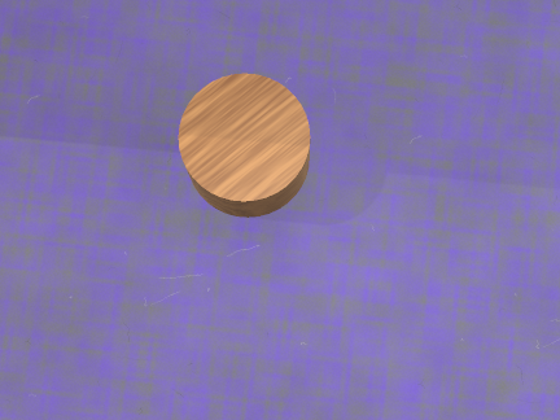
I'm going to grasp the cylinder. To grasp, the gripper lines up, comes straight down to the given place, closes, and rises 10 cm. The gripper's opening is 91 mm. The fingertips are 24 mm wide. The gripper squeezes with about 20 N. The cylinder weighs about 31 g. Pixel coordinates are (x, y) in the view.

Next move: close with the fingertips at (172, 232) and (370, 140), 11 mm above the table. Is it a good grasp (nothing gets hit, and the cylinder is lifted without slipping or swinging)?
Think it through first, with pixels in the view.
Way in: clear.
The fingers overlap it by 13 mm from their tips.
Width at the pads: 49 mm
Once gripped, the pads press on it about 20° from head-on.
Weight: about 31 g
Center of mass: (246, 147), 18 mm horizontally from the middle of where it's gripped
The pads can hold that.
Answer: Yes
